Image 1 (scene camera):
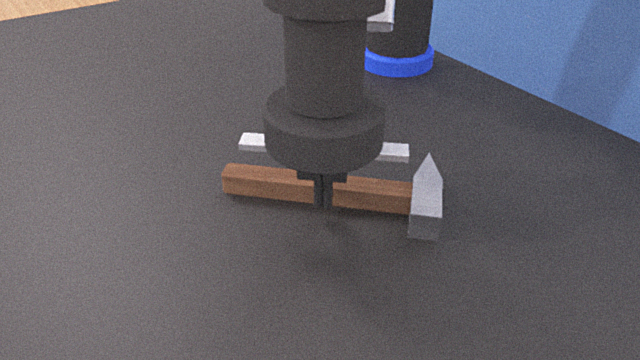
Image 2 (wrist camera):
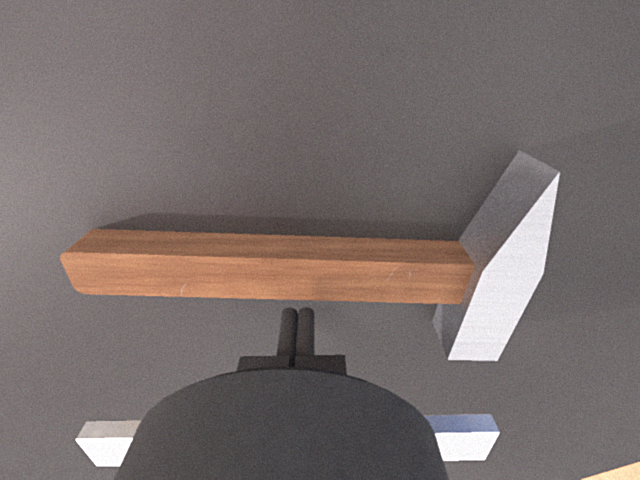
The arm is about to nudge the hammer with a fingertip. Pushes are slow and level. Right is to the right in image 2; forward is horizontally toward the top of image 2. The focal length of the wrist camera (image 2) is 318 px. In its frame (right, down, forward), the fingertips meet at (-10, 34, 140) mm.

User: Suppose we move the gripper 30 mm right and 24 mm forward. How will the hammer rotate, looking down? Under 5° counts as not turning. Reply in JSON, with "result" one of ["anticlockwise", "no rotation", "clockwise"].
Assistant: {"result": "clockwise"}

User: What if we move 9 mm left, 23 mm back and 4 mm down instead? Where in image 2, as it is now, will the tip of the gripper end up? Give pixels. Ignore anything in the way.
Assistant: (281, 344)

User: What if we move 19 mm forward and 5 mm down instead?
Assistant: (297, 275)

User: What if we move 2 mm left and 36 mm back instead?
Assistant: (296, 369)

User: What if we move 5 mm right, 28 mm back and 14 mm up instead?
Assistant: (310, 384)
